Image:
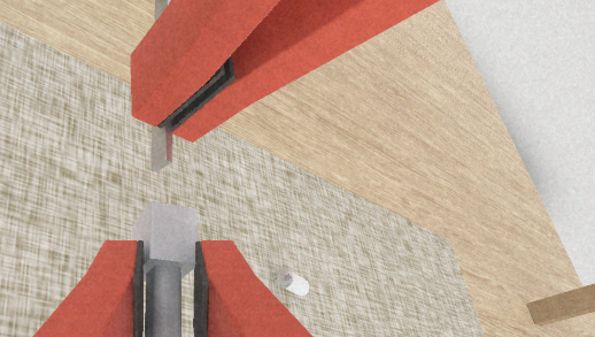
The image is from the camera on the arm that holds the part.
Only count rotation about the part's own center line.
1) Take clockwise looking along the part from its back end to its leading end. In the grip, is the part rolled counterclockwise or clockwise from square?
clockwise
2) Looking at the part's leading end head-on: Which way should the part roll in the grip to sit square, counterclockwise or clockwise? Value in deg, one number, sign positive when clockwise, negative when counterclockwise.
+19
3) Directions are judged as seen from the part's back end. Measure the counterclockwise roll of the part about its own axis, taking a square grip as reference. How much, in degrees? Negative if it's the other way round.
-19
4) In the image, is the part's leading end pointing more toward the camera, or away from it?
away
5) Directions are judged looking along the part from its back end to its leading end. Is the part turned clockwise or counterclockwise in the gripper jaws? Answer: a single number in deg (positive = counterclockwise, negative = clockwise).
-19
